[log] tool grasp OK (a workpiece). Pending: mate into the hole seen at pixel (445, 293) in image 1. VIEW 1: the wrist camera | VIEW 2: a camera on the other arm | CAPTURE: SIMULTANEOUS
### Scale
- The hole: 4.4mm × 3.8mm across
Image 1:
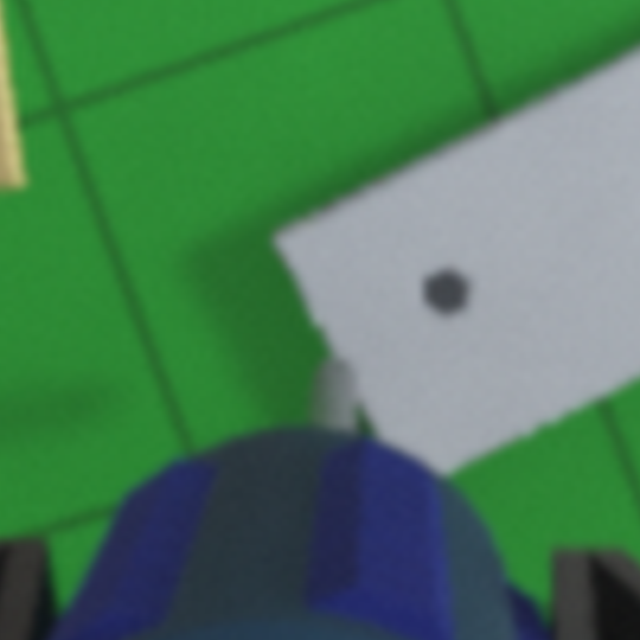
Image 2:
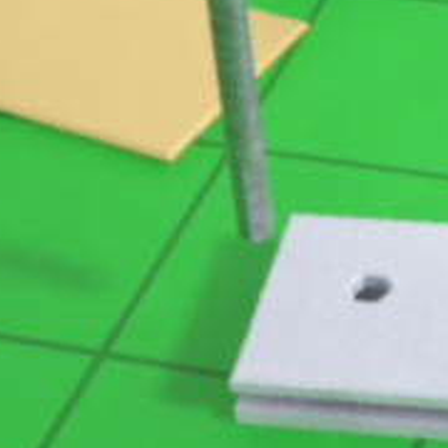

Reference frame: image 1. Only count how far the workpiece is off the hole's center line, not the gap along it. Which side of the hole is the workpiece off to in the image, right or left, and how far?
Left, 9.0 mm
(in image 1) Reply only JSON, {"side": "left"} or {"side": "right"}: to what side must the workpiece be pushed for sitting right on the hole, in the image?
{"side": "right"}
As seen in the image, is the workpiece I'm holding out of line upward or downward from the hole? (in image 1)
downward
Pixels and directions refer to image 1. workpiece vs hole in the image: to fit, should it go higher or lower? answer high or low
high
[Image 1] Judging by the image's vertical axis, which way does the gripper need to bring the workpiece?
Up
